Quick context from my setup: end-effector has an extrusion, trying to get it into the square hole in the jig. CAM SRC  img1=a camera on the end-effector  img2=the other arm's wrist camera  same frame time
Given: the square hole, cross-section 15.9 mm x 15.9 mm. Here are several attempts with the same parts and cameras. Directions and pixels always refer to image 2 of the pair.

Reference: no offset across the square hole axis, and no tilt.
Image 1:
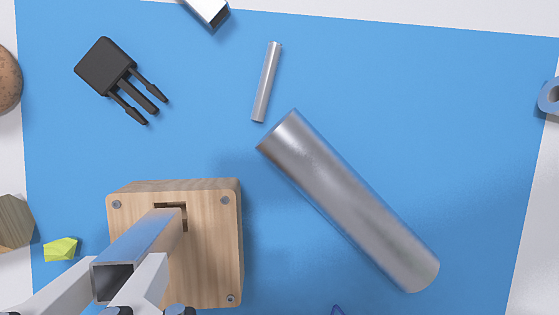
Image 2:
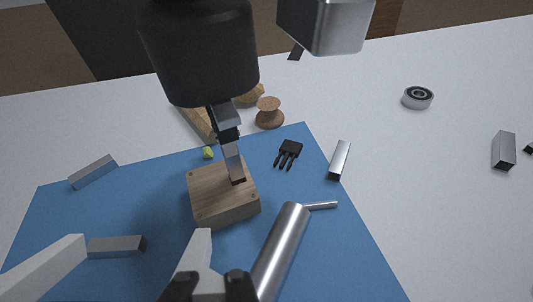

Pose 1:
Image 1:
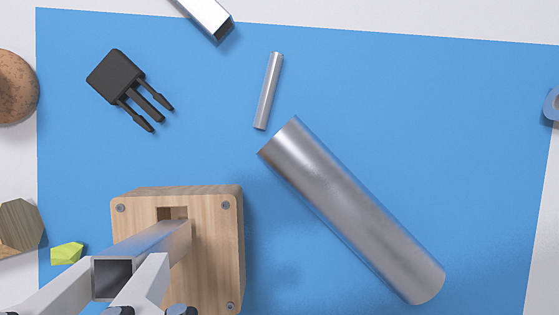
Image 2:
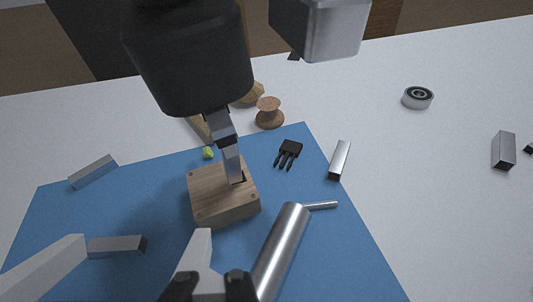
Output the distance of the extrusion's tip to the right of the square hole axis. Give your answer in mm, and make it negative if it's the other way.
-3.4

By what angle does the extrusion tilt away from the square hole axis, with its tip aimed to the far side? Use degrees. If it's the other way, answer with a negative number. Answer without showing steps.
-3

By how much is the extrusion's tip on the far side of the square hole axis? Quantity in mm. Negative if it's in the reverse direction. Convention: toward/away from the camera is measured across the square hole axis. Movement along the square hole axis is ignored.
-4.9

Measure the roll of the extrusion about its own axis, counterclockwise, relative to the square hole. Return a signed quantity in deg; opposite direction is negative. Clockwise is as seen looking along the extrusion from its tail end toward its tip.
0

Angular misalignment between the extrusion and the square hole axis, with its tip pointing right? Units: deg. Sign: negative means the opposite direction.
-5

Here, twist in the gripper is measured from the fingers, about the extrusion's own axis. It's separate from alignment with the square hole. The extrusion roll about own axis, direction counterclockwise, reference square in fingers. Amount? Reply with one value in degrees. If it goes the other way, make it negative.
0
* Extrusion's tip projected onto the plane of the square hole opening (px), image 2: (235, 182)

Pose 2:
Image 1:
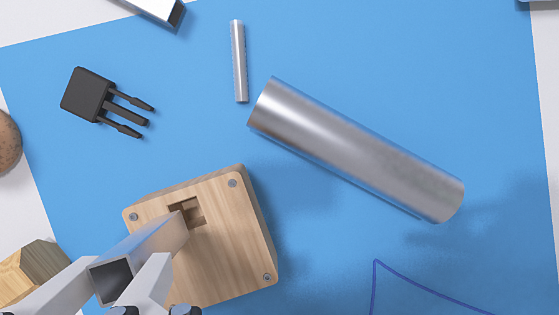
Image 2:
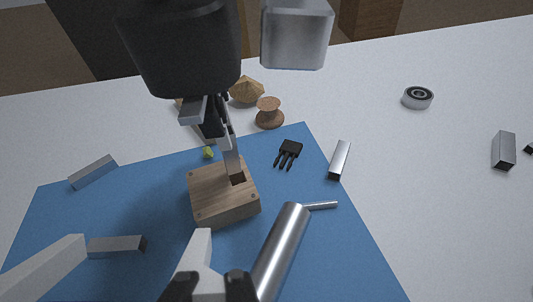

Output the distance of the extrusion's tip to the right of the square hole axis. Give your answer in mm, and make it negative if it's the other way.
-1.8

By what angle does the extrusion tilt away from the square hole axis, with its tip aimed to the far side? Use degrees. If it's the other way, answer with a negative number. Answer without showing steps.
-1

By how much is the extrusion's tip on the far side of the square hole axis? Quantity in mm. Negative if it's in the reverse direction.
6.2

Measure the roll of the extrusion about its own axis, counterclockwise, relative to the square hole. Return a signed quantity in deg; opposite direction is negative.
-1

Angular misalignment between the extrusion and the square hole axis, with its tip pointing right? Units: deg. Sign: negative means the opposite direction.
-3

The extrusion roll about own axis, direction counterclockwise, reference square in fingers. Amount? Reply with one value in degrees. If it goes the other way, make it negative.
16
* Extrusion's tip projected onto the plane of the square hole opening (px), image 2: (234, 173)
